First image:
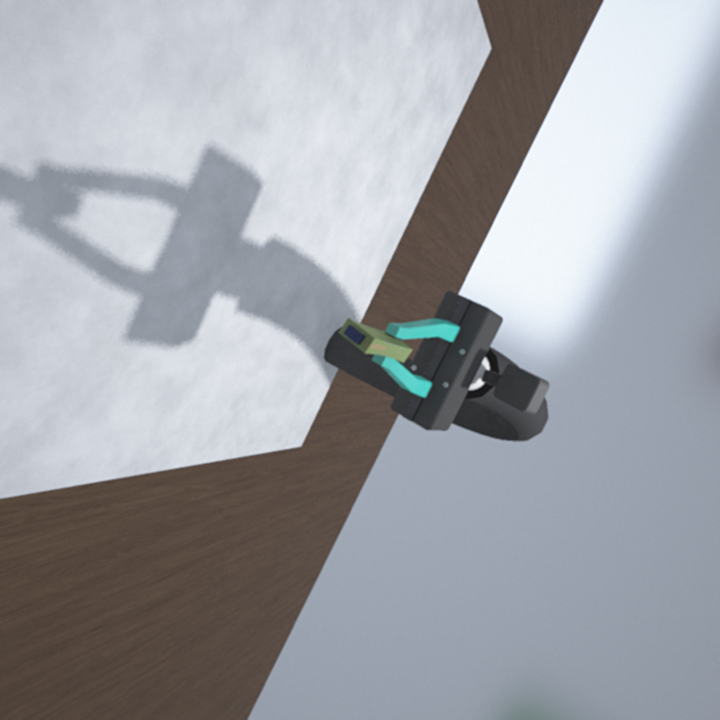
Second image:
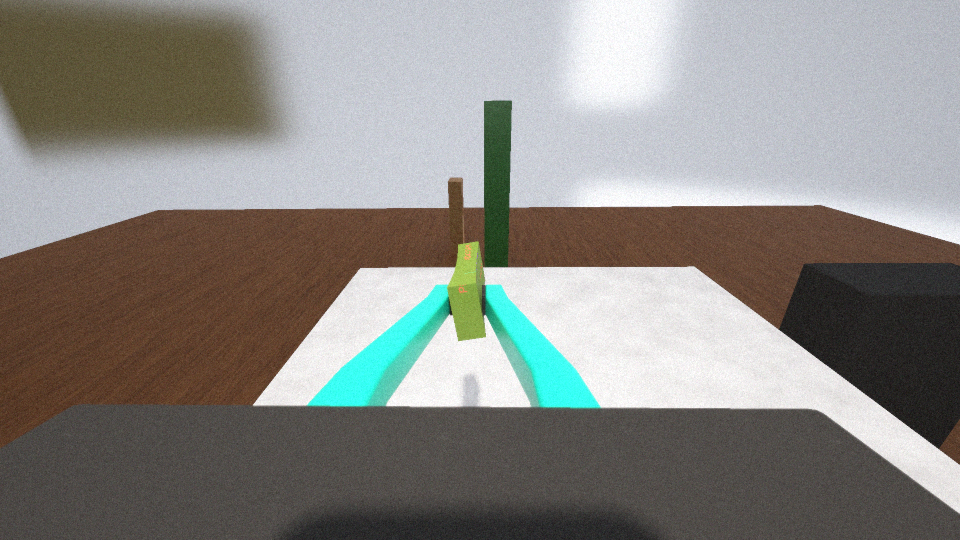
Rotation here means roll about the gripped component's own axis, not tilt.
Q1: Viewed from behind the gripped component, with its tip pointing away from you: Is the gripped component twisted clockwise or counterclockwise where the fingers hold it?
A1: counterclockwise
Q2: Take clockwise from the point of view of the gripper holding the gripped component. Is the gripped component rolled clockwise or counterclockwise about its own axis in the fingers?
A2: counterclockwise
